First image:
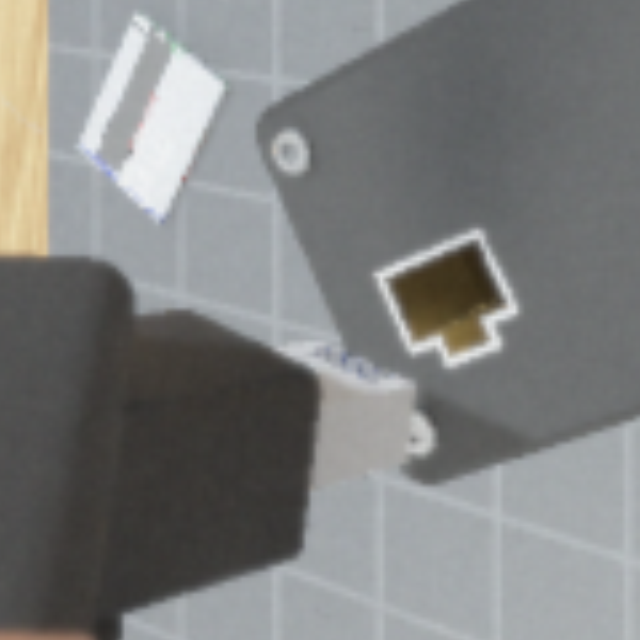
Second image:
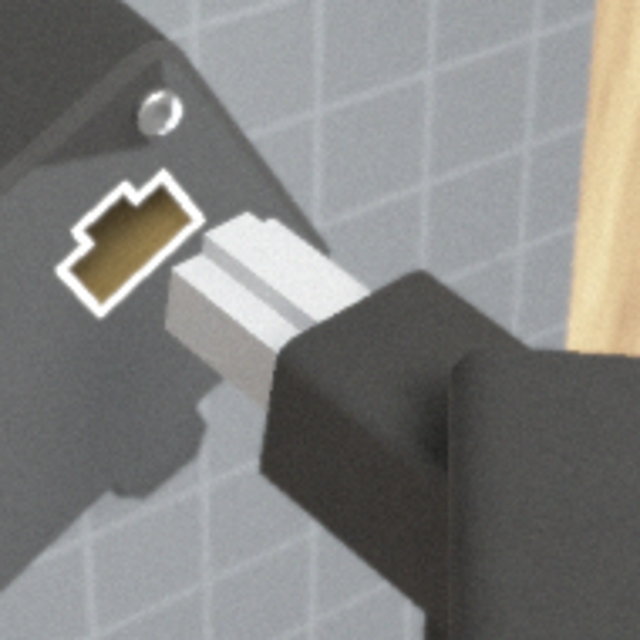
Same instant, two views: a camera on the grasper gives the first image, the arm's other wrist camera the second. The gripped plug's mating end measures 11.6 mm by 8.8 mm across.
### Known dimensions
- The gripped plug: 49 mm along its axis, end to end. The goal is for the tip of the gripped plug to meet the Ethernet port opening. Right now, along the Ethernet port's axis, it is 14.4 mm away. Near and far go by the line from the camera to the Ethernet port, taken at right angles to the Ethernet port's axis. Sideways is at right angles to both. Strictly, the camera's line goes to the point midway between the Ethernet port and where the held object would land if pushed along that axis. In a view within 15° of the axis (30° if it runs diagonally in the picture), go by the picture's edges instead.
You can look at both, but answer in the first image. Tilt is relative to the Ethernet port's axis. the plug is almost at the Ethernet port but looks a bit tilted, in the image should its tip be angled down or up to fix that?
its tip should be angled up.

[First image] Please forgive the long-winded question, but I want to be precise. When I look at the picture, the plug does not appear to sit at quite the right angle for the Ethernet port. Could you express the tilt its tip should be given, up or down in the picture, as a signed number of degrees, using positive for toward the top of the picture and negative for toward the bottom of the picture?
+12°

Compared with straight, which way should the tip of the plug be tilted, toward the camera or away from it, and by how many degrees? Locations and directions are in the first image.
Away from the camera, 4°

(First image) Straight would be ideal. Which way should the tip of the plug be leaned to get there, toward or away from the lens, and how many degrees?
Away from the lens, 4°

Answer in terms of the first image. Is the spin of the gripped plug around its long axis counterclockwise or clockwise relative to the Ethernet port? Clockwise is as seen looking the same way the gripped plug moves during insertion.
clockwise

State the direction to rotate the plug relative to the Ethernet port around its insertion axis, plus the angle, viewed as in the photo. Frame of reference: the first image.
counterclockwise, 33°

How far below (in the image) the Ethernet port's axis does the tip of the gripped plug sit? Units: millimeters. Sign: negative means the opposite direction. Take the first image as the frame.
4

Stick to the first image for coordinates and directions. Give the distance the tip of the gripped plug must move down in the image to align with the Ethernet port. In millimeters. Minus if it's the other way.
-4

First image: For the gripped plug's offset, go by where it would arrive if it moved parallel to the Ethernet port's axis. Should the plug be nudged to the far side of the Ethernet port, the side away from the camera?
No
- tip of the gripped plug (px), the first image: (362, 399)
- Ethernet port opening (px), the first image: (445, 292)
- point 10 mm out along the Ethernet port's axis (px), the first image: (392, 322)
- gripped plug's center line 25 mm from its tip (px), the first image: (145, 447)
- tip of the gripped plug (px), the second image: (217, 270)
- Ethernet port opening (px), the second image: (131, 244)
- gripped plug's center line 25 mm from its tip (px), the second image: (426, 435)
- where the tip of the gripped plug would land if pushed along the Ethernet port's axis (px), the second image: (133, 192)
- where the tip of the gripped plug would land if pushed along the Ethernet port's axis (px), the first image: (440, 349)
